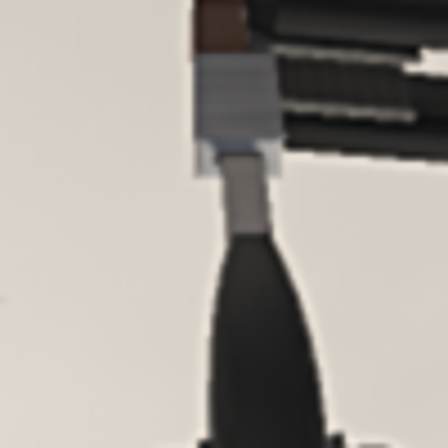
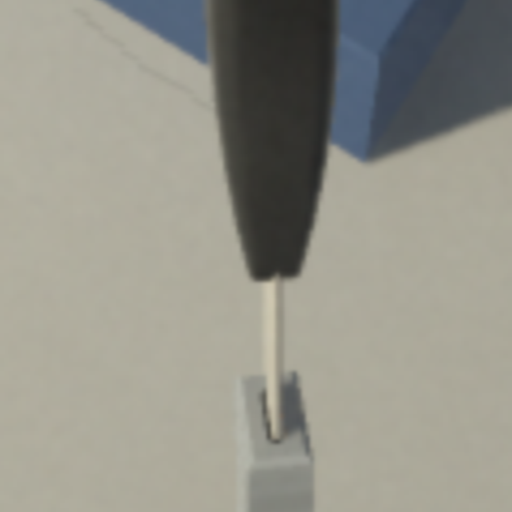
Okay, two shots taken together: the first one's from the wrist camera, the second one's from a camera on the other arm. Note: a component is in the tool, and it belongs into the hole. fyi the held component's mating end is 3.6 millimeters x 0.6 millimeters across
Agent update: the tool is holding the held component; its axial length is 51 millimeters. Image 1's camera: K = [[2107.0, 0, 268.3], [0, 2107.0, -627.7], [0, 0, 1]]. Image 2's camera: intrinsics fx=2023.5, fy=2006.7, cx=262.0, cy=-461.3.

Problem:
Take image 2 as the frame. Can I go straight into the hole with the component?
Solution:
Yes. It's lined up and straight, so push it straight in.

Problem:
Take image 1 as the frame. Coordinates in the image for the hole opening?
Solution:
(239, 159)

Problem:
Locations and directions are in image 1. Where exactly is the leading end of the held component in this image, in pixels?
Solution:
(242, 160)

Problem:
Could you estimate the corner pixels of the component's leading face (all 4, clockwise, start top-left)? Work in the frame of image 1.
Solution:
(220, 156), (265, 156), (264, 163), (219, 163)

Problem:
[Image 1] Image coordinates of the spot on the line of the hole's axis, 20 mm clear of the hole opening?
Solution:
(249, 317)

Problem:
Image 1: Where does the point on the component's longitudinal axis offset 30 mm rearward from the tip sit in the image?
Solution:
(264, 415)

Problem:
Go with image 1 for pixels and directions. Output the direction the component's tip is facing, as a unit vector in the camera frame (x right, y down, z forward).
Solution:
[-0.06, -0.17, 0.98]

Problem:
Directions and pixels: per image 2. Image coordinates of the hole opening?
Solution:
(273, 415)

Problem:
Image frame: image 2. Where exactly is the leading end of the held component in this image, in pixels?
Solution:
(274, 416)

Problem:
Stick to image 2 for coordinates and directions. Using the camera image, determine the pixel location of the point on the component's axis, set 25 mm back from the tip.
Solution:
(271, 76)

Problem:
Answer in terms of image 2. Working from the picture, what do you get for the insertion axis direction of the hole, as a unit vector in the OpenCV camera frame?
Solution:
[0.01, 0.91, 0.41]

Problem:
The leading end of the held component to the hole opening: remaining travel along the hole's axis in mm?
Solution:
0.2 mm

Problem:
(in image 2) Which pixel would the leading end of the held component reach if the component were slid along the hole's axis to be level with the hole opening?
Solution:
(274, 418)

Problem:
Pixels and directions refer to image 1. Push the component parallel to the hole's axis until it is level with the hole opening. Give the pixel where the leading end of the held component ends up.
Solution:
(242, 158)
